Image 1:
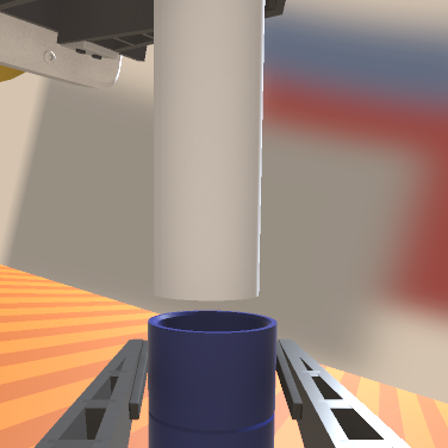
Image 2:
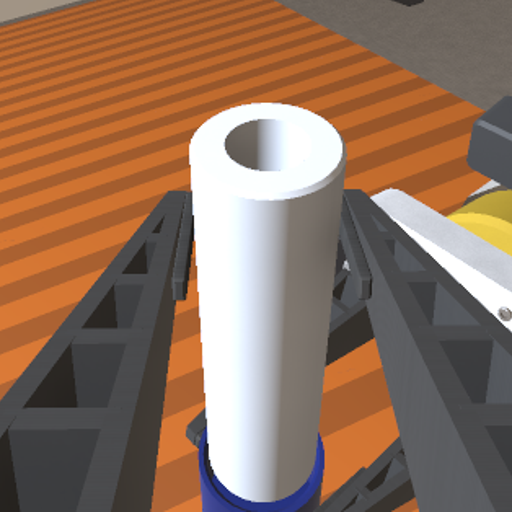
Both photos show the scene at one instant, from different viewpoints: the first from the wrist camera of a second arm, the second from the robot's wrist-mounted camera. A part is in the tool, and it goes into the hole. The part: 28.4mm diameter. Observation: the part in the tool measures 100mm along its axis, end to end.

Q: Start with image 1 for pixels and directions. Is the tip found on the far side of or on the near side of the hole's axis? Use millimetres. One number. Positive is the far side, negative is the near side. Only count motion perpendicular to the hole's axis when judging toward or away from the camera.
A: 1.4
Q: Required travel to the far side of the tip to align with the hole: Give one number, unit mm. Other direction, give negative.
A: -1.4
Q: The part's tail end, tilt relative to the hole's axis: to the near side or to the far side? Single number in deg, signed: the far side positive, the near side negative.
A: 0
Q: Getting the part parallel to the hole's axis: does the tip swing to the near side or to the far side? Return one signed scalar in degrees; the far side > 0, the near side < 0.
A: 0
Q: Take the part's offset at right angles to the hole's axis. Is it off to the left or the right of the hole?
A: left
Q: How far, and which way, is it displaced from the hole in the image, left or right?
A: 1.7 mm left
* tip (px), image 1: (206, 293)
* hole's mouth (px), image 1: (212, 320)
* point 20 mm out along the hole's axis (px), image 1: (213, 246)
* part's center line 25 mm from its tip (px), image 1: (207, 200)
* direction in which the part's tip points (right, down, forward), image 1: [-0.01, 1.00, 0.09]
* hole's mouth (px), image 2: (261, 452)
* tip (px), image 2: (262, 446)
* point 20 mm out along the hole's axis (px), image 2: (262, 410)
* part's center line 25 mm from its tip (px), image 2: (263, 390)
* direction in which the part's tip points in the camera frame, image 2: [0.01, 0.82, 0.57]
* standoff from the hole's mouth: 7.0 mm
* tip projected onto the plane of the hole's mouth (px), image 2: (261, 460)
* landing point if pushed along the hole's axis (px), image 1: (205, 319)
